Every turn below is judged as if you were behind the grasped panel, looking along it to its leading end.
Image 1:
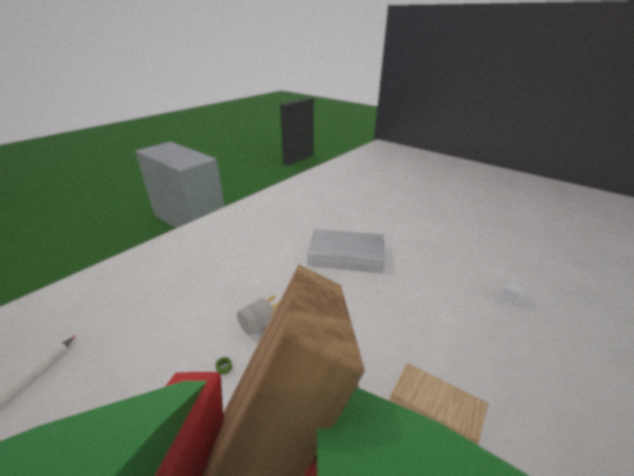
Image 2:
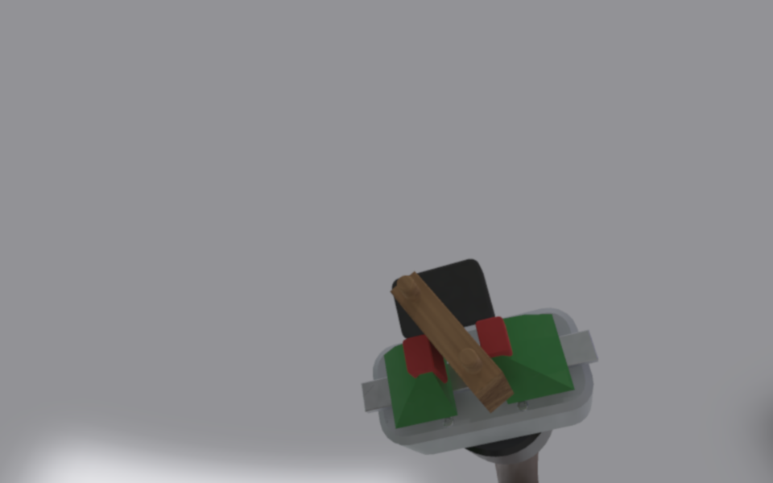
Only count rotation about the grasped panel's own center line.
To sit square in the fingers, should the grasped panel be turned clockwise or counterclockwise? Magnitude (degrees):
counterclockwise, 27 degrees

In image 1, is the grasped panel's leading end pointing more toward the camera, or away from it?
away

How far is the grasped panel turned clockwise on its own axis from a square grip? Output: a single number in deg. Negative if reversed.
27
